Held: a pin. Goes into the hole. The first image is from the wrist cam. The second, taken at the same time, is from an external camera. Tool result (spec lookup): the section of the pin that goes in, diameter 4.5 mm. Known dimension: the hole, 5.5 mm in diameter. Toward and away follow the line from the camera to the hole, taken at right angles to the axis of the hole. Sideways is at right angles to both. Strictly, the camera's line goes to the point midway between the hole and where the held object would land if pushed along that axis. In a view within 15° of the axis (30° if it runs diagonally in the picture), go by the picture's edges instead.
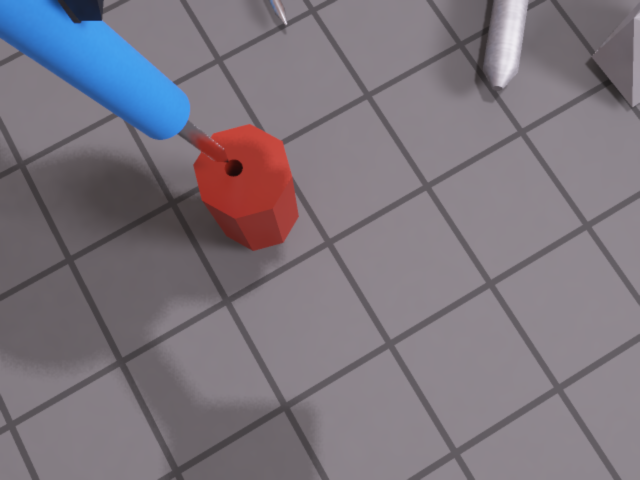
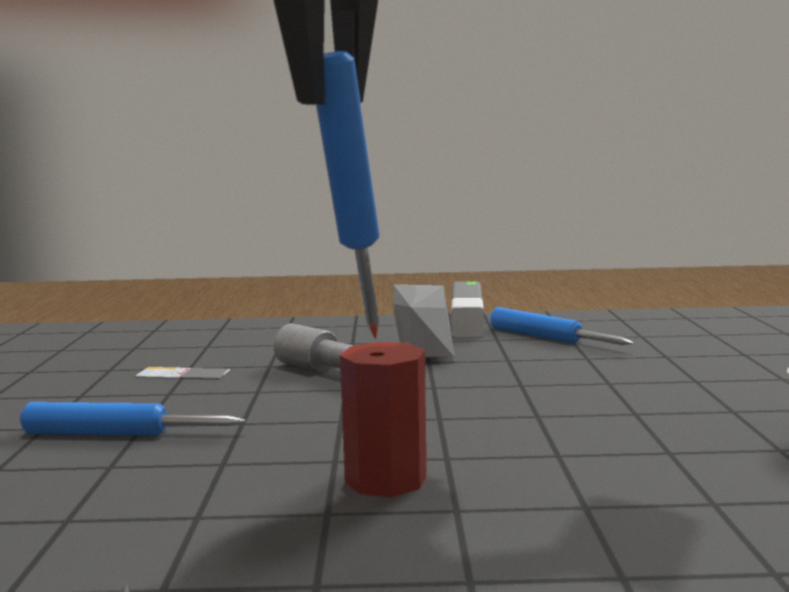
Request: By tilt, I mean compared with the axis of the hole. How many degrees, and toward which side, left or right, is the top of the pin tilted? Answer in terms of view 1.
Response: 14 degrees, left
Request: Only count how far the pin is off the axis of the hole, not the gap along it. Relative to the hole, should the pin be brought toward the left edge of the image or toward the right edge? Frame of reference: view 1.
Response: It should be brought toward the right edge.
